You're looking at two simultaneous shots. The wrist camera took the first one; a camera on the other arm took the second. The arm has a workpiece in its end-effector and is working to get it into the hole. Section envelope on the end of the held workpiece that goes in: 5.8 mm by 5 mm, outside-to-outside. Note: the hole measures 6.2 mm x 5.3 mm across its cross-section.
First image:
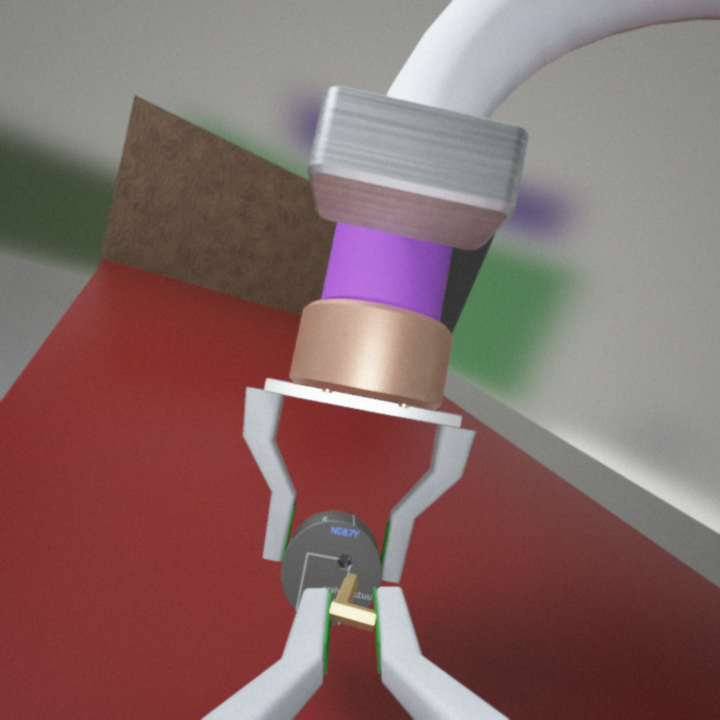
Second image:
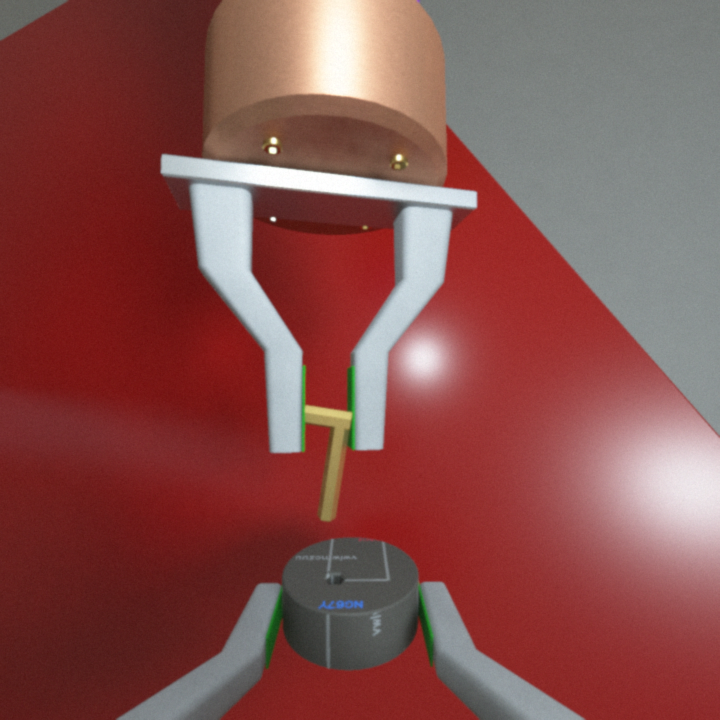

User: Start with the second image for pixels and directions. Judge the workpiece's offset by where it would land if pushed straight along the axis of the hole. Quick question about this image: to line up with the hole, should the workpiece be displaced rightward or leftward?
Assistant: It should be displaced rightward.

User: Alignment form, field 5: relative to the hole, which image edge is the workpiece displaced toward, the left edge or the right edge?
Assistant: Left edge

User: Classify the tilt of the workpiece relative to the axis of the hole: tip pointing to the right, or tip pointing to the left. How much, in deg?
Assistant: left, 8°

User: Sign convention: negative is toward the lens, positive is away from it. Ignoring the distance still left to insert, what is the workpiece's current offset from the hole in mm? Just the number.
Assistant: -2

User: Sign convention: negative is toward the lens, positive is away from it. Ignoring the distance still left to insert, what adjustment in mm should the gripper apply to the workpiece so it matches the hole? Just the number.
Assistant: 2

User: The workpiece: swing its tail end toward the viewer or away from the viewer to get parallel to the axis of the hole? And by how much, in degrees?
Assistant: away, 7°

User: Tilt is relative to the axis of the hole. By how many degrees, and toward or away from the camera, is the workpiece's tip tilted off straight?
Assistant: 7 degrees, away from the camera.

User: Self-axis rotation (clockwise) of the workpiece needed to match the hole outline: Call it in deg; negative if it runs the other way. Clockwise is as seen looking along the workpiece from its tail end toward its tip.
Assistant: -1
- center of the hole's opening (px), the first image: [344, 562]
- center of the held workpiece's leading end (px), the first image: [351, 580]
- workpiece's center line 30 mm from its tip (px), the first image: [340, 609]
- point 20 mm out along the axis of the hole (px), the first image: [344, 583]
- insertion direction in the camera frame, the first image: [-0.04, 0.08, 1.00]
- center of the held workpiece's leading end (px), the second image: [326, 517]
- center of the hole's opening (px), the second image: [334, 578]
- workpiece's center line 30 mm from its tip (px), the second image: [340, 425]
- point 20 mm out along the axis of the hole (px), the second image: [334, 517]
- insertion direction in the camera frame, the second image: [0.00, 1.00, 0.04]
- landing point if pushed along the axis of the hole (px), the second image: [326, 582]
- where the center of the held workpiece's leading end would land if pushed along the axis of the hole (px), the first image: [351, 558]

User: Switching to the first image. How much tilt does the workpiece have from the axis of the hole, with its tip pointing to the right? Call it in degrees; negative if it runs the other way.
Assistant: 7

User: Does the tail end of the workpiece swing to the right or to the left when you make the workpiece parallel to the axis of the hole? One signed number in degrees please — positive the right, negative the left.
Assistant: 7

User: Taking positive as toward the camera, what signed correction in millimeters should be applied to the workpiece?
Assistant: -2 mm

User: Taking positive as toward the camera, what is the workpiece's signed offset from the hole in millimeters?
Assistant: +2 mm
